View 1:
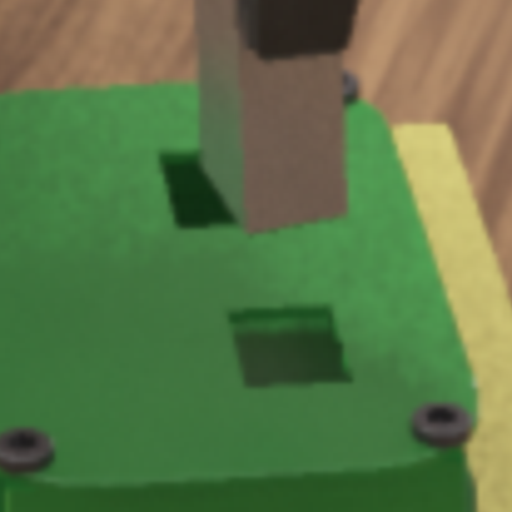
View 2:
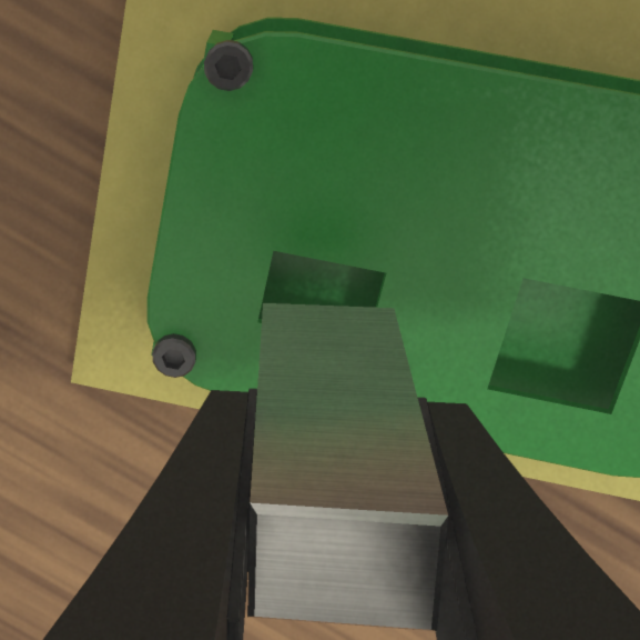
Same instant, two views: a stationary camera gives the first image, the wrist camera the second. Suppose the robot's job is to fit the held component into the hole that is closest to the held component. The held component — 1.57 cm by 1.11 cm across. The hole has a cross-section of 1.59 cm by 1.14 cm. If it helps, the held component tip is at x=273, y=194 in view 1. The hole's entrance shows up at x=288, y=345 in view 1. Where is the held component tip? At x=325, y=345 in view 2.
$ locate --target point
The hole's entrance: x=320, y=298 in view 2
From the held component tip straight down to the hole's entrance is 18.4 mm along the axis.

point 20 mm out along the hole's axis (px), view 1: x=290, y=178
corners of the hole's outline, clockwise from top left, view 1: x=225, y=310, x=330, y=304, x=352, y=381, x=245, y=388
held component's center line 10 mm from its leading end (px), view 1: x=270, y=109
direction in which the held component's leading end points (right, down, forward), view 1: [0.04, 0.94, 0.34]
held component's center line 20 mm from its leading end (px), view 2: x=332, y=423
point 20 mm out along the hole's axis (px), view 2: x=324, y=364
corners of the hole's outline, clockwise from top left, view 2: x=273, y=250, x=386, y=272, x=367, y=344, x=257, y=322
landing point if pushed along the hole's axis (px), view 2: x=322, y=286
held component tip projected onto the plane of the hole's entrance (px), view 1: x=271, y=347
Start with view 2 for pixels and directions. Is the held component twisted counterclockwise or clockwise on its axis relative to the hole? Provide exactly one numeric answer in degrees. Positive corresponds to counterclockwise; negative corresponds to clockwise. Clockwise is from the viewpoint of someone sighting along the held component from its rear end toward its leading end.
+10
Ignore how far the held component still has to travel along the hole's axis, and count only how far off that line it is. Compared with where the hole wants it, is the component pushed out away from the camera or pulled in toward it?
Pulled in
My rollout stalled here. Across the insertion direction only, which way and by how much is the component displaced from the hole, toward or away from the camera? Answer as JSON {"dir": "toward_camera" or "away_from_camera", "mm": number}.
{"dir": "toward_camera", "mm": 2}
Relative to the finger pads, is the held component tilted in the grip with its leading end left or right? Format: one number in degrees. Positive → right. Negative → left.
-1
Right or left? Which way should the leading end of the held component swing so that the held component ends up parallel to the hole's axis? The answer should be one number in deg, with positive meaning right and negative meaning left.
+1
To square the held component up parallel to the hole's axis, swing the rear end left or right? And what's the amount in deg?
1° left
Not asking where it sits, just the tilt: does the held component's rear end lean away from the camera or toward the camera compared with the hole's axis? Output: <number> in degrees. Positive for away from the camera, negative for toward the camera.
-3
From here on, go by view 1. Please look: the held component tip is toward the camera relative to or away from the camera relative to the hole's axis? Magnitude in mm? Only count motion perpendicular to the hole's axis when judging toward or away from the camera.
0 mm
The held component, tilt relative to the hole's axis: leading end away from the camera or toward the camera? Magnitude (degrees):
1° away
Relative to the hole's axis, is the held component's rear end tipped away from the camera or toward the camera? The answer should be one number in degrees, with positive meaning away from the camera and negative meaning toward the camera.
-1
